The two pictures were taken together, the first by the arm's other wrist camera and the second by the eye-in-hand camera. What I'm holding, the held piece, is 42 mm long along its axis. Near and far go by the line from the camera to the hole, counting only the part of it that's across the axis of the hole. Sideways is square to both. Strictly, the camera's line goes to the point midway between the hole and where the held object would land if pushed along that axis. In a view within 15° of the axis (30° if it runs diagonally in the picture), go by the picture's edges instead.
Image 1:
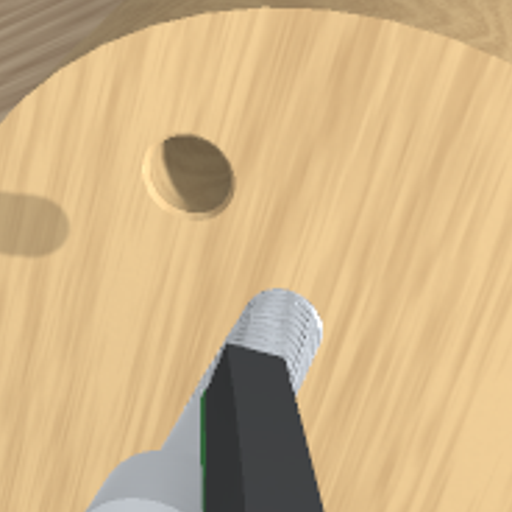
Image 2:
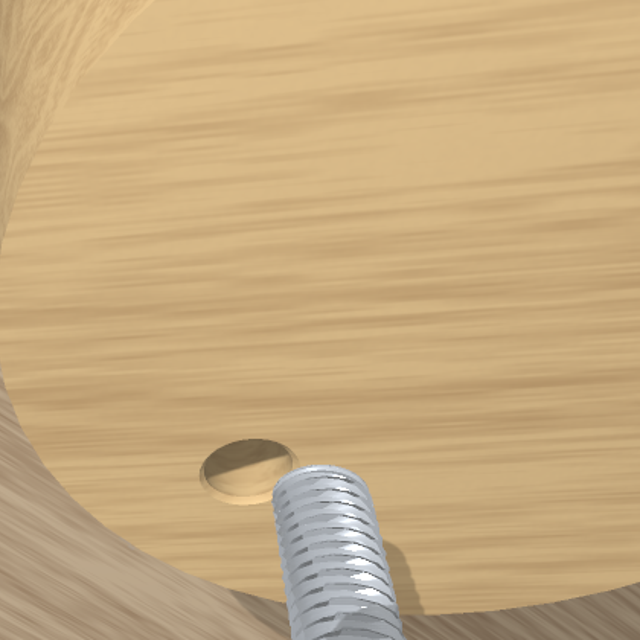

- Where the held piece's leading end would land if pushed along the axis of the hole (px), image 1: [322, 244]
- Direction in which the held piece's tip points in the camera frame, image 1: [0.31, -0.28, 0.91]
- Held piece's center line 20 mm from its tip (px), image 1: [227, 428]
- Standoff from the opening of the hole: 0.0159 m
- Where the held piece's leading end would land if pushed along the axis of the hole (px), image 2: [274, 363]
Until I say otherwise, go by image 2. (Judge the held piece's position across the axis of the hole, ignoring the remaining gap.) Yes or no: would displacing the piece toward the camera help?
No
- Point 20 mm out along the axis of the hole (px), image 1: [121, 271]
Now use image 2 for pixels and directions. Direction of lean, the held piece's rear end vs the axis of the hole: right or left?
Left
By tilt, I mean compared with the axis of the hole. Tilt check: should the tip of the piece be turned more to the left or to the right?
left
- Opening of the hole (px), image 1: [188, 177]
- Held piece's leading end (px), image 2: [319, 493]
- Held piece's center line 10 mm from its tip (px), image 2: [339, 595]
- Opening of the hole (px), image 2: [249, 472]
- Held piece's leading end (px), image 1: [282, 325]
